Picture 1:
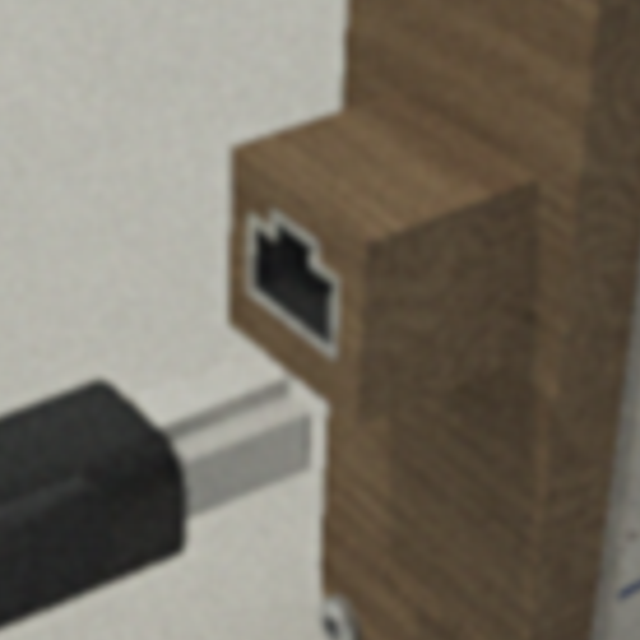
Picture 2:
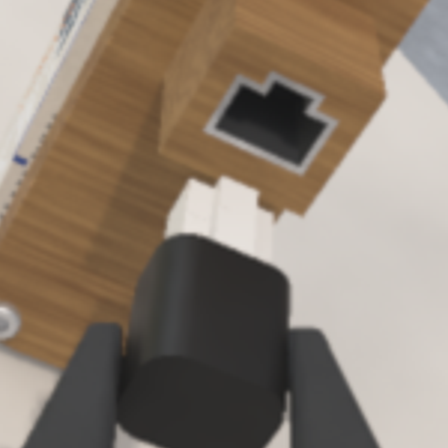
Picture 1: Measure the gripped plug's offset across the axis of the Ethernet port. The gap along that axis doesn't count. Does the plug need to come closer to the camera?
Yes.
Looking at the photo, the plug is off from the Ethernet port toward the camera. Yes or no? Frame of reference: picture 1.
No
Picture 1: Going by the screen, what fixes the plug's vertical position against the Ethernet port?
Bring it higher
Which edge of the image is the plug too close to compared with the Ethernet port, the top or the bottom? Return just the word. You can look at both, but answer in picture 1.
bottom
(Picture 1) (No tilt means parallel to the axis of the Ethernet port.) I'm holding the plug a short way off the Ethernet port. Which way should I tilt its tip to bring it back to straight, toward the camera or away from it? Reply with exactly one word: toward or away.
away
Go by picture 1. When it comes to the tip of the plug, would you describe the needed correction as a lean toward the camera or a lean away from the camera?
Away
